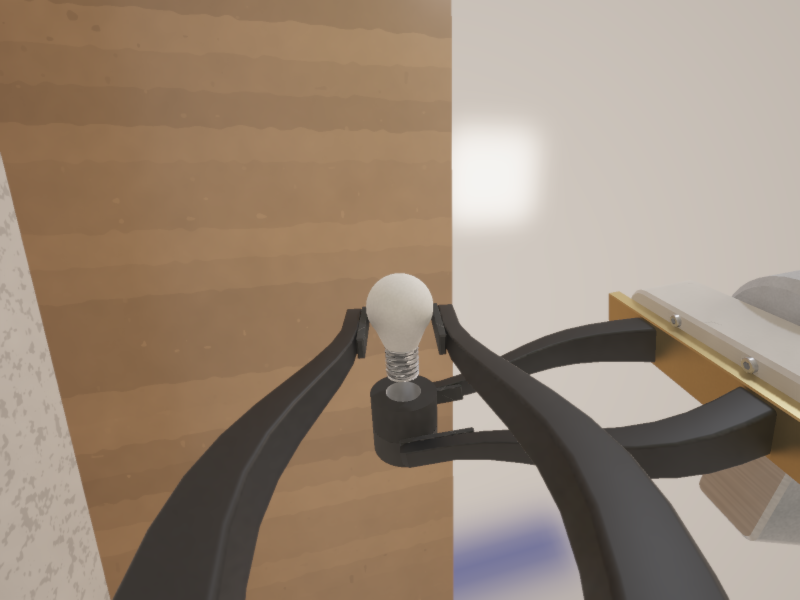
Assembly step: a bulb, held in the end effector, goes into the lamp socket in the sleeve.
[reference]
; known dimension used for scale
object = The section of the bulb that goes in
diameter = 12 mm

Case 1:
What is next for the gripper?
It's lined up and straight, so guide it straight in.
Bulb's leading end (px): (402, 374)
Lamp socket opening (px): (403, 391)
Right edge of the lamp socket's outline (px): (421, 390)
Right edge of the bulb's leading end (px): (418, 373)
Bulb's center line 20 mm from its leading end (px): (400, 322)
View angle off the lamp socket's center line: 56°
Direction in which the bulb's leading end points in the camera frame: [0.04, 0.93, 0.35]
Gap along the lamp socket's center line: 7.2 mm
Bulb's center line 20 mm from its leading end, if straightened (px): (400, 322)
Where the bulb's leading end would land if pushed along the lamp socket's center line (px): (403, 391)
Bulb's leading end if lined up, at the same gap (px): (402, 373)
